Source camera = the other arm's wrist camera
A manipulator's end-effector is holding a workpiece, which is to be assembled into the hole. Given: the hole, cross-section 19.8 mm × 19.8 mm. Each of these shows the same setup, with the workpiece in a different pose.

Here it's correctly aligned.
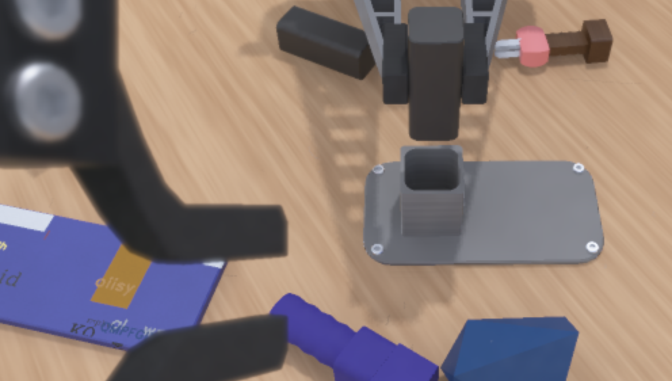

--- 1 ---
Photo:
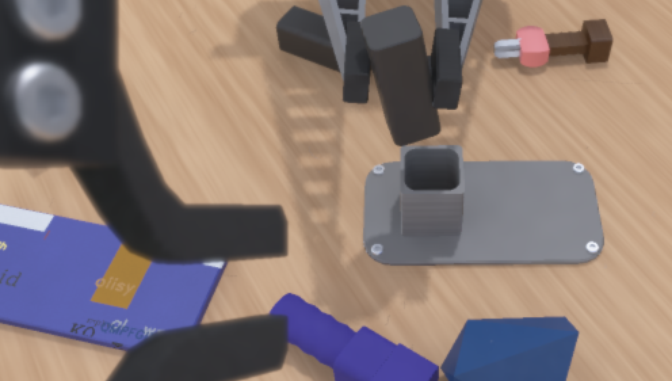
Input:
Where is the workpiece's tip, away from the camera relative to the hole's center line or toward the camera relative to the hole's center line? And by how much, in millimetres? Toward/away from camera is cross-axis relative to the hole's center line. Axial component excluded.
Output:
0.4 mm toward

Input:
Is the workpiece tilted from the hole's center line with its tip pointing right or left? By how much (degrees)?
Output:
9.2° right

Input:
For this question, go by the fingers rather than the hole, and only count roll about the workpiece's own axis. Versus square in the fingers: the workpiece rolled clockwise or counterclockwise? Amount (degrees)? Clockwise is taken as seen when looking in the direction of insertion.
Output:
15.4° counterclockwise

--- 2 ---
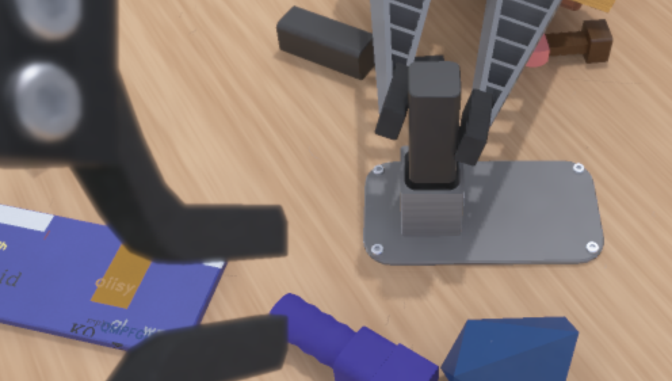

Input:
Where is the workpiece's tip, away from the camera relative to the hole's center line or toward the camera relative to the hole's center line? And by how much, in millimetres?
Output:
0.1 mm toward

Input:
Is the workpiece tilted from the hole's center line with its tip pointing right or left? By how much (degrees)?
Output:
0.1° left

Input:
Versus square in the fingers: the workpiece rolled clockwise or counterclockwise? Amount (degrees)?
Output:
11.3° counterclockwise

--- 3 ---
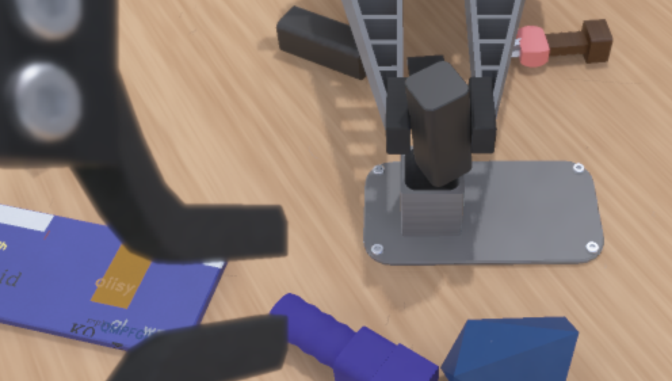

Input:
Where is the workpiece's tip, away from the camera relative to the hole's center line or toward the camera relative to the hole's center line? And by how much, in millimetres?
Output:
0.6 mm away

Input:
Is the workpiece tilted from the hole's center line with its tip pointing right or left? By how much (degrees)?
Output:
4.4° right

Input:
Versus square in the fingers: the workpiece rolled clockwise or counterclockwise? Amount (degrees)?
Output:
29.4° counterclockwise

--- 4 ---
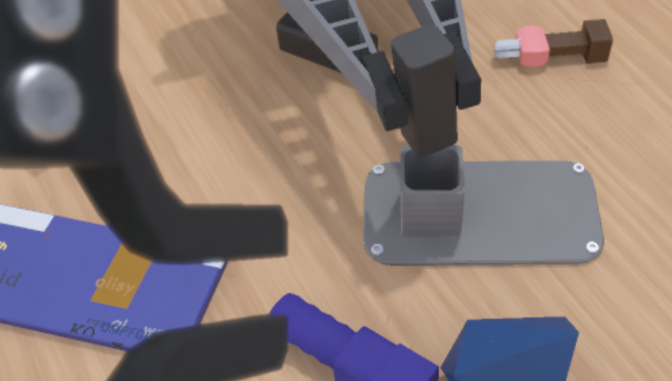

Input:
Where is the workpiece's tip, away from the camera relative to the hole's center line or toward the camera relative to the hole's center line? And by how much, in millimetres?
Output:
6.5 mm away

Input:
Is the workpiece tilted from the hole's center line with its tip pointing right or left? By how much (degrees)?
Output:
3.7° right

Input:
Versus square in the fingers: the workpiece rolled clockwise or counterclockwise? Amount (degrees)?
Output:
7.9° counterclockwise

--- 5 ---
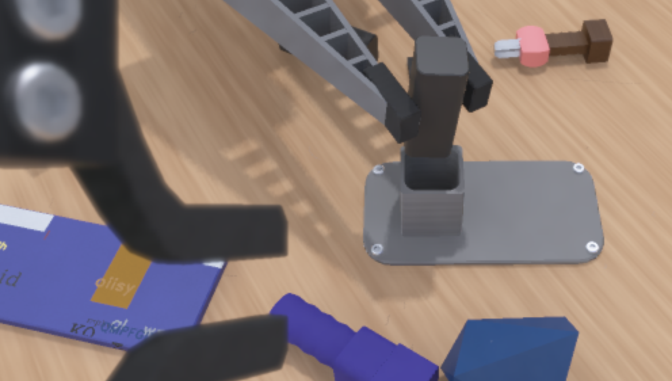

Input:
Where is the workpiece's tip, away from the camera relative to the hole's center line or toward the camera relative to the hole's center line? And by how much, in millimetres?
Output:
5.3 mm away

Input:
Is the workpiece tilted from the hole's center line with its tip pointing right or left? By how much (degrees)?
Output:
5.7° left

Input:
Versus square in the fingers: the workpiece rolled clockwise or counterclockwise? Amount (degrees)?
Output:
29.5° clockwise

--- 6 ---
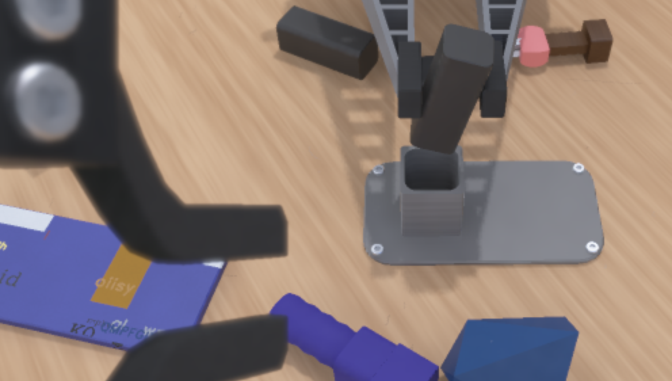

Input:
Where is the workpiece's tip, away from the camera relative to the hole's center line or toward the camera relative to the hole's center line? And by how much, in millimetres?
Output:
5.7 mm away

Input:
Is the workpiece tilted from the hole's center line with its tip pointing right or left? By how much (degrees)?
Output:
14.4° left

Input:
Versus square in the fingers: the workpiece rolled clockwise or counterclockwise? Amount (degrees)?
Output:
4.3° clockwise

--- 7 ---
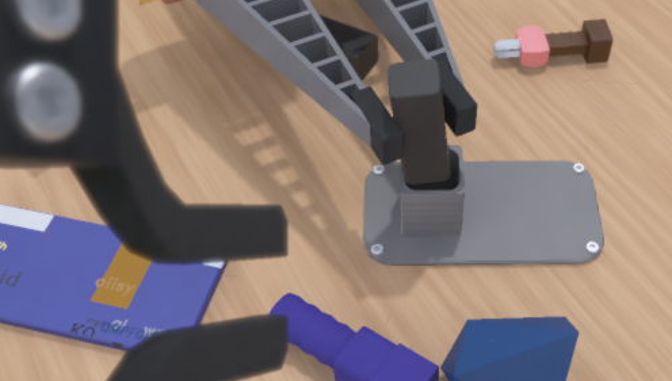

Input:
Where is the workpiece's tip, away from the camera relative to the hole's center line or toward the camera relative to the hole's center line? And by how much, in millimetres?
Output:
0.1 mm toward

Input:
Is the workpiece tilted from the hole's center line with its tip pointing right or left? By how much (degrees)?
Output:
6.1° right

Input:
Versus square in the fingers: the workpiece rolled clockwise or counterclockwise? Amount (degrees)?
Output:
24.7° clockwise
